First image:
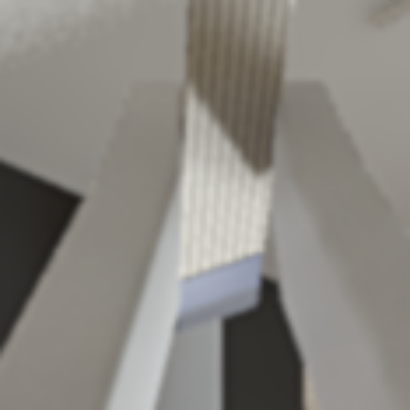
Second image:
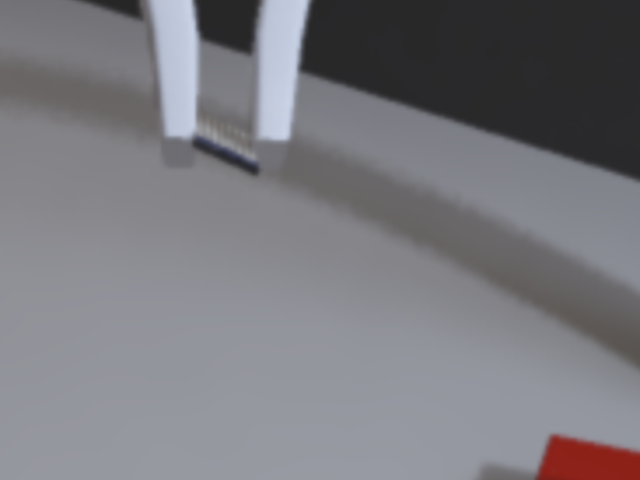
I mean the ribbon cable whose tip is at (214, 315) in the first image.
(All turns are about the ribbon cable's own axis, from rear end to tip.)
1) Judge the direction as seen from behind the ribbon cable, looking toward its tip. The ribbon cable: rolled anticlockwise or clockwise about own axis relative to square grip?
Anticlockwise
